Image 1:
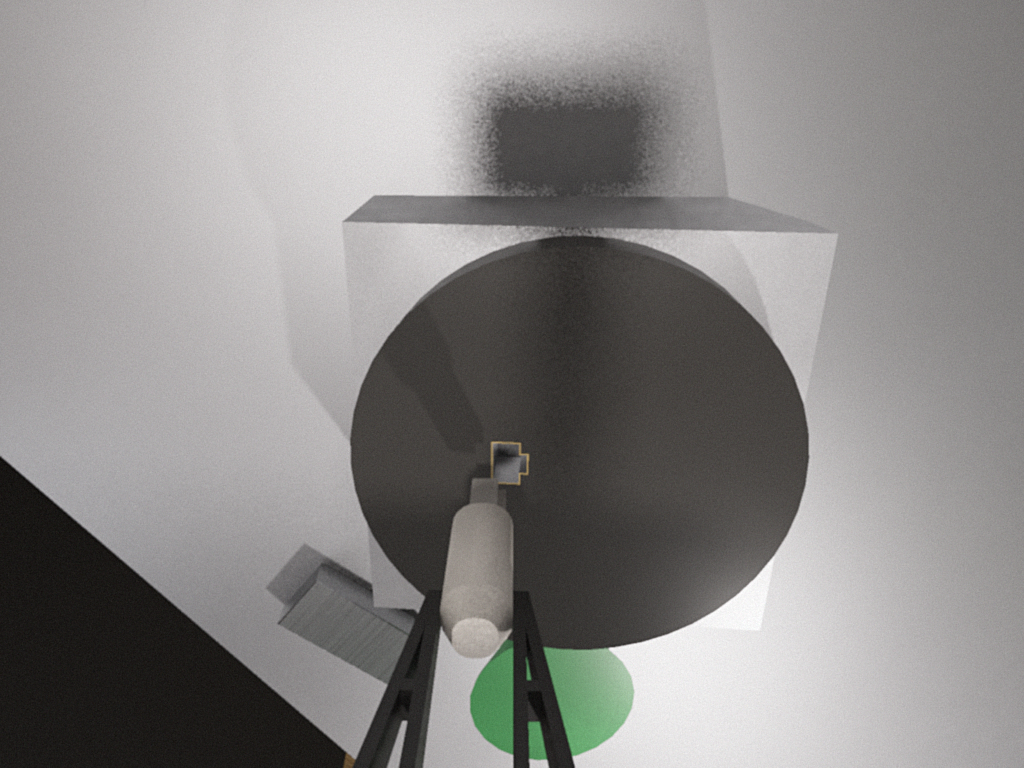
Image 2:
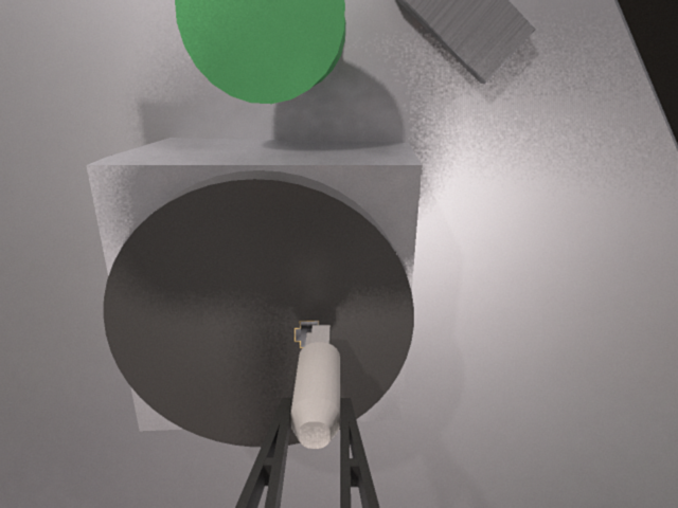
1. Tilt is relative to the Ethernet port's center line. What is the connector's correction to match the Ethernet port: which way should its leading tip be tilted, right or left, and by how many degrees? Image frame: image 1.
Right, 4 degrees
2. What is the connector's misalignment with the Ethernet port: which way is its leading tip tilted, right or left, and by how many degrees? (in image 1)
Left, 4 degrees
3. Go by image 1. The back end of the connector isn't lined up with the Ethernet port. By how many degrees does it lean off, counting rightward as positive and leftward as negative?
+4°
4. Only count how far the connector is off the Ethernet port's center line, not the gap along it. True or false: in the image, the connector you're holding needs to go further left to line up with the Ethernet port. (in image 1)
False
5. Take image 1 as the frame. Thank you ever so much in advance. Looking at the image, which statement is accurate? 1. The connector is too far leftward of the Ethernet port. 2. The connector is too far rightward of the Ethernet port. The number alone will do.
1
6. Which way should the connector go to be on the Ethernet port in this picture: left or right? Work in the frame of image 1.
right
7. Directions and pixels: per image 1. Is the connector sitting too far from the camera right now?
Yes
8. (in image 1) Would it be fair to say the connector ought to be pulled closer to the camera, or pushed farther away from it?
pulled
